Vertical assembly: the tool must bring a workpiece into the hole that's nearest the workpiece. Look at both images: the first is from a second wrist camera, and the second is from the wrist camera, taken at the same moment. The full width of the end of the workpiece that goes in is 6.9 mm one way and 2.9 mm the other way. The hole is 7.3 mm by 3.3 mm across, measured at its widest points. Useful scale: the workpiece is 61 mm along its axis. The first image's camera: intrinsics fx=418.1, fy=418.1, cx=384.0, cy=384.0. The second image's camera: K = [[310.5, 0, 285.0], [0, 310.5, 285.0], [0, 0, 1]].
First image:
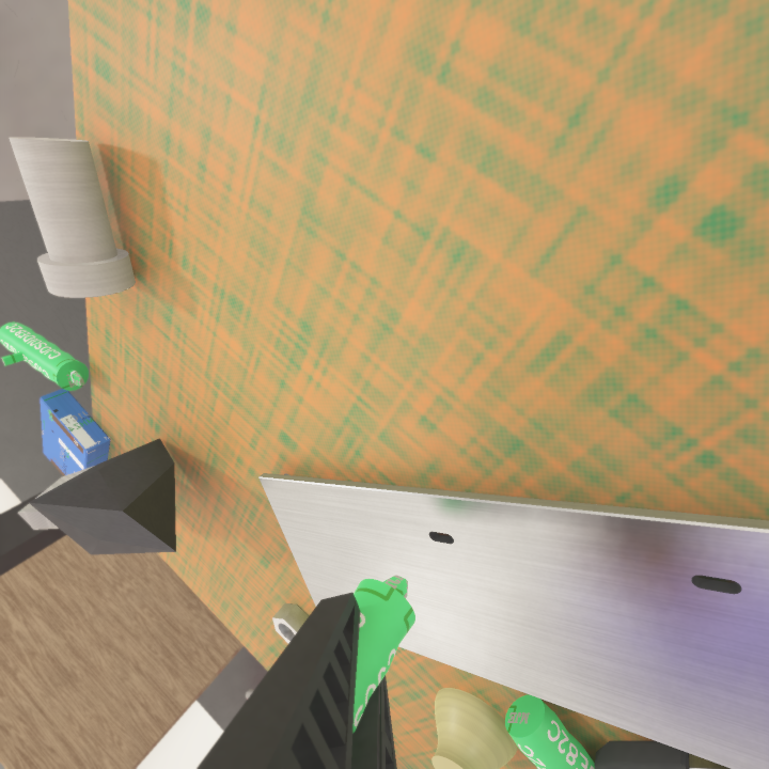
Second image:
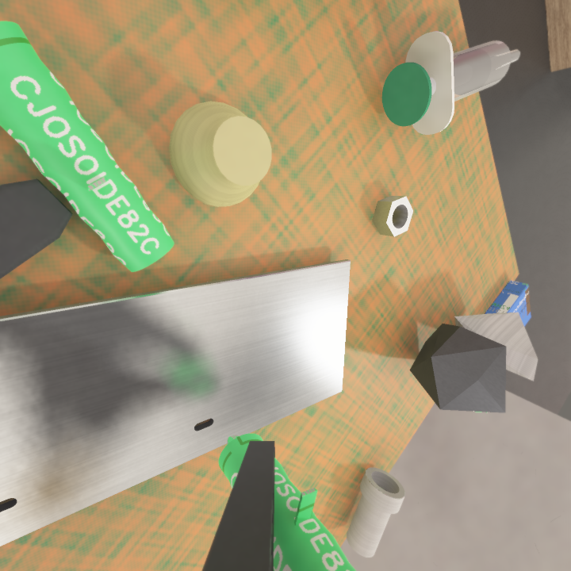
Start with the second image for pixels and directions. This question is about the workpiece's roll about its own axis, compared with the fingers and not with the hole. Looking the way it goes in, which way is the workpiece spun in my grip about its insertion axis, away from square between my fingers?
Clockwise

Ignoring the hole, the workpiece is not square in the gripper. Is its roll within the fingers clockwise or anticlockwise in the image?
Clockwise

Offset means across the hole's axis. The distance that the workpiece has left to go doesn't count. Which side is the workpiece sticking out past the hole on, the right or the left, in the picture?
right

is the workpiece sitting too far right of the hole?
yes

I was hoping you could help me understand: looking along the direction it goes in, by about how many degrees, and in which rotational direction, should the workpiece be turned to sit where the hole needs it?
13° counterclockwise

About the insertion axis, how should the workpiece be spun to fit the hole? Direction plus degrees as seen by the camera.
CCW 13°
